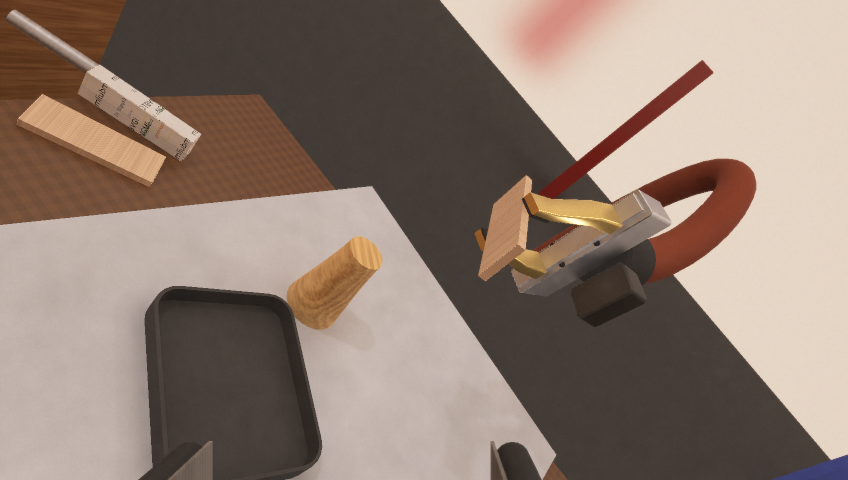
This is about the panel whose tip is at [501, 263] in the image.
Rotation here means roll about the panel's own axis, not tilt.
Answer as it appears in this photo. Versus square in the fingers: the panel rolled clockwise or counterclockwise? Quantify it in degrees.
Counterclockwise, 4°
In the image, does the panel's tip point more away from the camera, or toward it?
Toward
